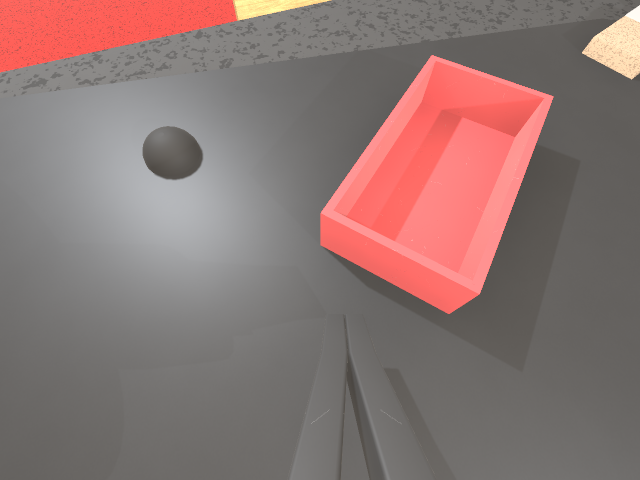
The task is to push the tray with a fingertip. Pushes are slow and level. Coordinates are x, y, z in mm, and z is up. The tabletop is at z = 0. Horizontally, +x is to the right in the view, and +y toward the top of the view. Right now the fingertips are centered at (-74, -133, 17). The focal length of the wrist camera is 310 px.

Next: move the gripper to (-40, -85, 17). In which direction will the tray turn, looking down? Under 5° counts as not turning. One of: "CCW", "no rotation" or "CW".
no rotation
